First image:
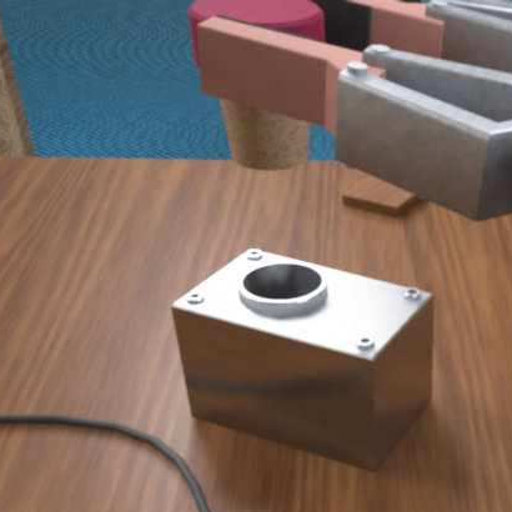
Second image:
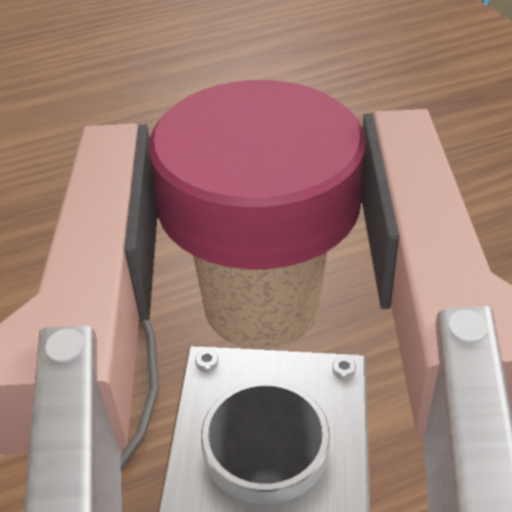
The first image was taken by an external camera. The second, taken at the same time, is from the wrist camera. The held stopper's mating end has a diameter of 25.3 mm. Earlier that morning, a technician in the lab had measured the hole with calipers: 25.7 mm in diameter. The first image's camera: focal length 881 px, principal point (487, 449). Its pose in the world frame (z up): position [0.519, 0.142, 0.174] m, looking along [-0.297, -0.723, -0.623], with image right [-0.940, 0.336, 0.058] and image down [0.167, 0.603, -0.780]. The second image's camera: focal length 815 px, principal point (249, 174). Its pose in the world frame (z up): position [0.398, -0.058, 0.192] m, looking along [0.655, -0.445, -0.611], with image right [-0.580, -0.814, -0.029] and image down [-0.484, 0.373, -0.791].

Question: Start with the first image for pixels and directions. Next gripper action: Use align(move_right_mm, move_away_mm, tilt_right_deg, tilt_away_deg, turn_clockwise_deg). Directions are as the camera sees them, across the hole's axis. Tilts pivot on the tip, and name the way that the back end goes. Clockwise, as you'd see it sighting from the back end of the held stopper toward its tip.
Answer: align(0.0, 0.0, 0, 0, 0)
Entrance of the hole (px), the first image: (282, 280)
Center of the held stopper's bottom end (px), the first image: (270, 156)
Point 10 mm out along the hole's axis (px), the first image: (279, 252)
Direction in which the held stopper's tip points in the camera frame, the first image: [-0.06, 0.78, 0.62]
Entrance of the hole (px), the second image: (265, 431)
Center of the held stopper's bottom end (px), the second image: (261, 304)
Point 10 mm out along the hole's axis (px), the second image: (264, 404)
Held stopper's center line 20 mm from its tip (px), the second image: (259, 226)
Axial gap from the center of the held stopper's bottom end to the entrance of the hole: 41.2 mm
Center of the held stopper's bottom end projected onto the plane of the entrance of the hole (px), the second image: (265, 431)
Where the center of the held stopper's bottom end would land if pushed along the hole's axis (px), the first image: (282, 280)
